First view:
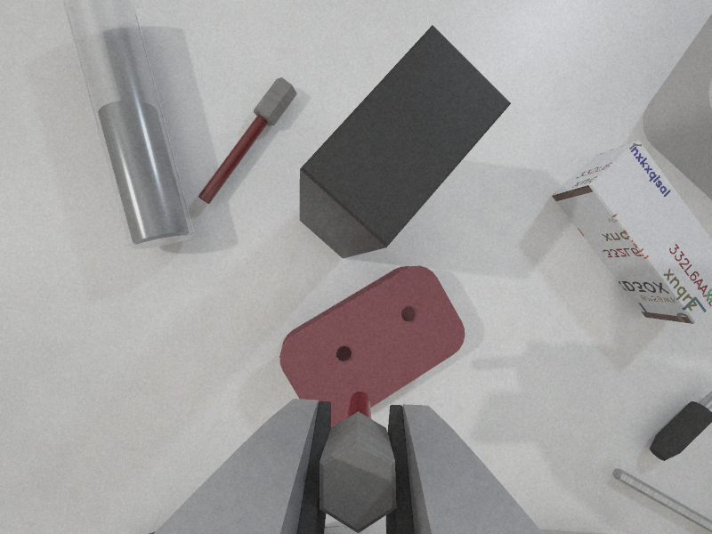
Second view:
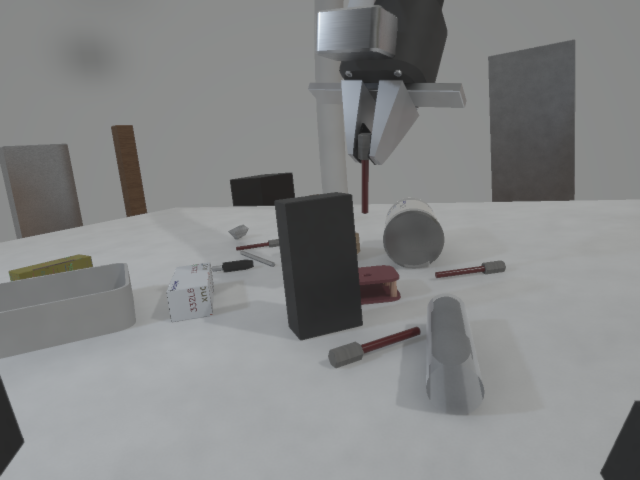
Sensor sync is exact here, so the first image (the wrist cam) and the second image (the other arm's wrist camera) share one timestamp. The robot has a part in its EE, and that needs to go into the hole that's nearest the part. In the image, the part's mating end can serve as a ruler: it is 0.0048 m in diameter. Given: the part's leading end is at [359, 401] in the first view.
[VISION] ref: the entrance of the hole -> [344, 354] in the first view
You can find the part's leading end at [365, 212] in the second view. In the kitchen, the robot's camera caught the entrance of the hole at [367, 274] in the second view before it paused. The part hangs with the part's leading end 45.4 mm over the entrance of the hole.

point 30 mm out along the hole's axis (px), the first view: [356, 377]
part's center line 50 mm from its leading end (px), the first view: [358, 468]
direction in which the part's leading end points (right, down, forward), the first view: [0.01, 0.18, 0.98]
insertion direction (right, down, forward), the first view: [-0.14, 0.01, 0.99]
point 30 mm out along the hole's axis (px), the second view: [363, 234]
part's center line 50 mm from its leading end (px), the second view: [365, 142]
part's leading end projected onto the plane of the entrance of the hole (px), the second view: [369, 274]
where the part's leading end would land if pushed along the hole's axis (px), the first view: [340, 359]
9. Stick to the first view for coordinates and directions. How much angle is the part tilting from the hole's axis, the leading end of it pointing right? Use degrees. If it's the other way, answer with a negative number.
9
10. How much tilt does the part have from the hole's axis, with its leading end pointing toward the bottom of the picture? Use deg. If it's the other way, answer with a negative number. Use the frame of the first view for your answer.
10
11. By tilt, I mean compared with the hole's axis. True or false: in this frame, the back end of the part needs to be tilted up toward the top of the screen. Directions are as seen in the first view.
False
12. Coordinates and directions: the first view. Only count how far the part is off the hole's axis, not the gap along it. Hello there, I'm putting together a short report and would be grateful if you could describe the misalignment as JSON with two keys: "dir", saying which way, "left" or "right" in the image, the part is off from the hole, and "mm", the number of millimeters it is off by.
{"dir": "left", "mm": 1.4}
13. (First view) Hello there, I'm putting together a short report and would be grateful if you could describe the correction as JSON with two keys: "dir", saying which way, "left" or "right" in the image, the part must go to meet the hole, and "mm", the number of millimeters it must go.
{"dir": "right", "mm": 1.4}
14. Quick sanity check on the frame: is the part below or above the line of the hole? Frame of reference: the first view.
Below
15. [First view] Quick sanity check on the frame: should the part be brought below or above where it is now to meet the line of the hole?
Above
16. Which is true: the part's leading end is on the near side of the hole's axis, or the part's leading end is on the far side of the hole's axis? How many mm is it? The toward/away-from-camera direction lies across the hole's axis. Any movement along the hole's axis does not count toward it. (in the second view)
far side, 1.1 mm
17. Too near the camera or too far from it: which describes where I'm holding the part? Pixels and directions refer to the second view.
Too far from it.
